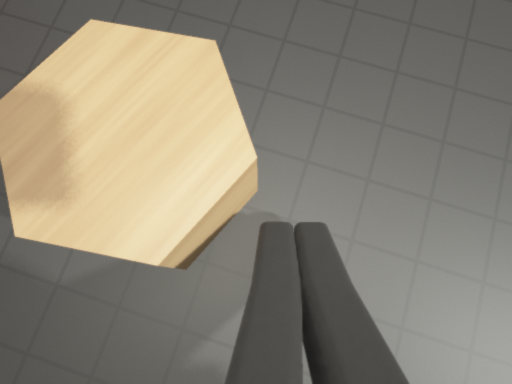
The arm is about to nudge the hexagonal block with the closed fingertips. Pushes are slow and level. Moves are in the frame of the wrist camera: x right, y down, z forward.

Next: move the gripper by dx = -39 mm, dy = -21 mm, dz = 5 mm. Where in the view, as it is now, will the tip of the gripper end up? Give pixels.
(166, 178)

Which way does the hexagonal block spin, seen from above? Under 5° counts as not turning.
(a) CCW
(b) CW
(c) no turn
c
